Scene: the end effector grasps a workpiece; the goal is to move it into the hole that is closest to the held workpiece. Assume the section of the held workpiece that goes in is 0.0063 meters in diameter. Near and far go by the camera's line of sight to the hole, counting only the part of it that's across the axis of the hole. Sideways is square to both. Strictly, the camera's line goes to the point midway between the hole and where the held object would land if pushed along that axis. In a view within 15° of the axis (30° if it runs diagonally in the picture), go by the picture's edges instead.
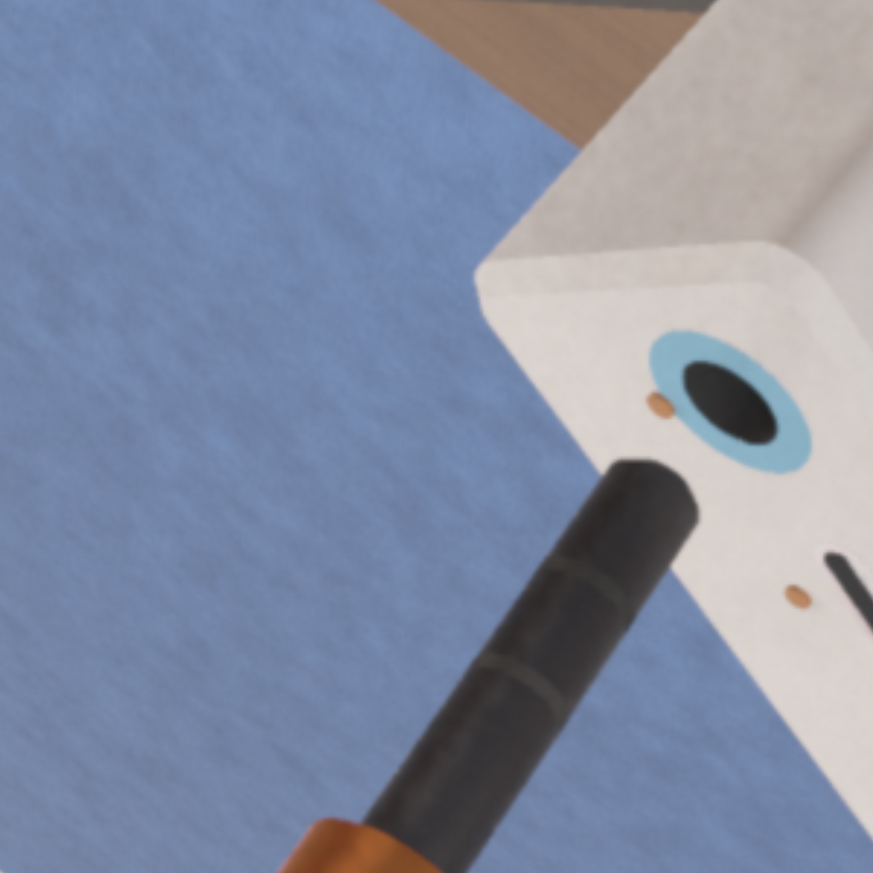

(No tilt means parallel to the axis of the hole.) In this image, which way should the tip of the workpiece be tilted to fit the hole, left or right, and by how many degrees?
Right, 4 degrees
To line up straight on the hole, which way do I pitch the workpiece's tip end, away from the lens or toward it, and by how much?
Toward the lens, 5°
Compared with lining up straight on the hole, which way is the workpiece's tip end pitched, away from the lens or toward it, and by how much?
Away from the lens, 5°
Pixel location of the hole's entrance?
(729, 403)
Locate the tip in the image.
(661, 484)
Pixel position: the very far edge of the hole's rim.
(712, 424)
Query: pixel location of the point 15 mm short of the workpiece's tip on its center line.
(533, 671)
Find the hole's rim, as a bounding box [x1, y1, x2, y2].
[681, 360, 778, 445]
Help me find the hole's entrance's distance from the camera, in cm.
15.2 cm
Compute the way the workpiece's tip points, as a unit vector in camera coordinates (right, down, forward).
[0.46, -0.73, 0.50]
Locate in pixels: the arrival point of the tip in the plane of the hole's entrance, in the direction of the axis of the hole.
(726, 403)
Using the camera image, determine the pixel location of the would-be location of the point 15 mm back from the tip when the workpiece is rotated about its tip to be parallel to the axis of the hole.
(513, 668)
